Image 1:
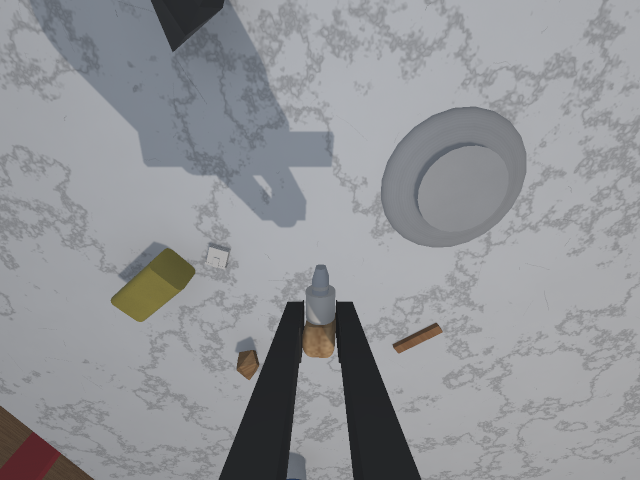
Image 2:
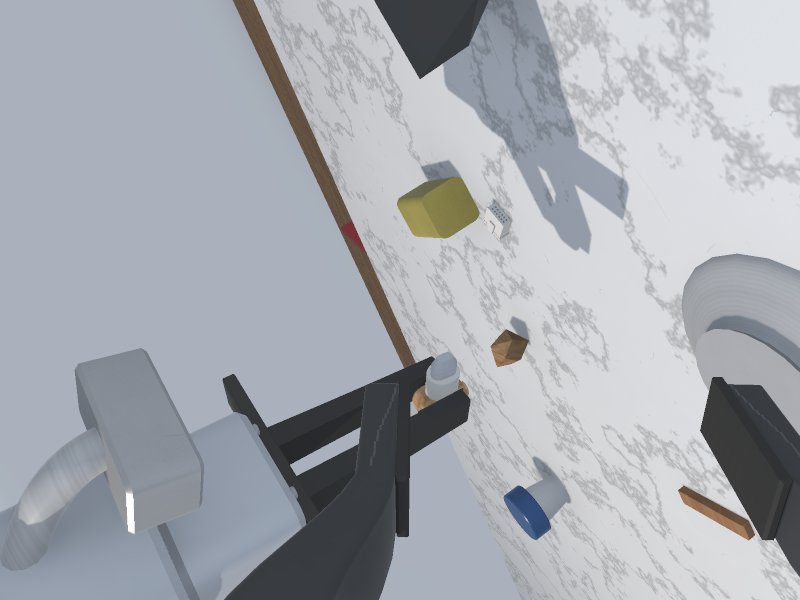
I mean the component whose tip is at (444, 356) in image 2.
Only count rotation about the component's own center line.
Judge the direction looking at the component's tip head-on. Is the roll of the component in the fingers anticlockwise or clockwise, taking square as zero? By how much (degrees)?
5° clockwise
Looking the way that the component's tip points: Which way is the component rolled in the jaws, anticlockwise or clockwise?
anticlockwise
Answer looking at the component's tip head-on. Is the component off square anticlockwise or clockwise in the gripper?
clockwise
